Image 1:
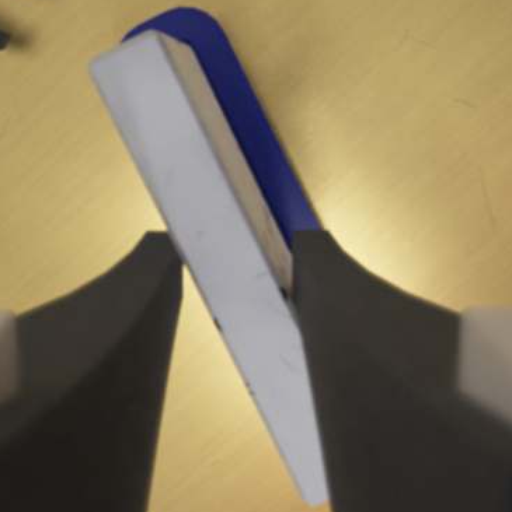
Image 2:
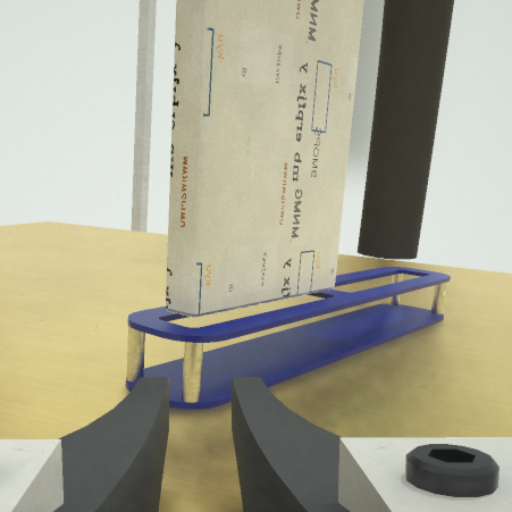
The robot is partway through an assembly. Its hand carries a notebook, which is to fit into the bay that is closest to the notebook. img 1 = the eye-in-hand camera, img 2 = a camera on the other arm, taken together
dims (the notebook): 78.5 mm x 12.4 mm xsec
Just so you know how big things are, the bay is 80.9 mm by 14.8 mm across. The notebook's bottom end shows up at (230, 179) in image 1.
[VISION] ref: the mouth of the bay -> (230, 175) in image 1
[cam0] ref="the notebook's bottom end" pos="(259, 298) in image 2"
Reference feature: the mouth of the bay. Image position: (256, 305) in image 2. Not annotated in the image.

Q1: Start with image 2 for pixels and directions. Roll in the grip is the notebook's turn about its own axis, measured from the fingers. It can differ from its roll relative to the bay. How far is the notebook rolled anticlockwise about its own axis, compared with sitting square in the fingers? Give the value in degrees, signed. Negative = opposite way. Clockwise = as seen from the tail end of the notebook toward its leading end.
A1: 25

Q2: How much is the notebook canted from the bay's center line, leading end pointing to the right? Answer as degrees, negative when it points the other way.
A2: 1

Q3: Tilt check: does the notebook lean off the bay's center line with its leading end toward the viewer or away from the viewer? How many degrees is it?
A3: 1° toward

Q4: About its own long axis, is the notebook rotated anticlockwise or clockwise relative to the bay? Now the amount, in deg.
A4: 1° clockwise
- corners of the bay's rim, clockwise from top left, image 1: (142, 58), (190, 34), (314, 288), (268, 309)
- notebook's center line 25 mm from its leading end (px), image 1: (230, 193)
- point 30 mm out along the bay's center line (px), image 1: (229, 192)
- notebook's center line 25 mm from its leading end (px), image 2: (265, 221)
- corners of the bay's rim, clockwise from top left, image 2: (154, 318), (302, 289), (337, 295), (193, 328)
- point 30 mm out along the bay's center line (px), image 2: (265, 212)
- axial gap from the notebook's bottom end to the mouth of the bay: 2.3 mm
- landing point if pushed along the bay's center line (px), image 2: (259, 305)
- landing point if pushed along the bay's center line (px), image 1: (230, 178)

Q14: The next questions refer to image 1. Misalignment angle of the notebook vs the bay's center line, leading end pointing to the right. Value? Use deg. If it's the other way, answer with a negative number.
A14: -1
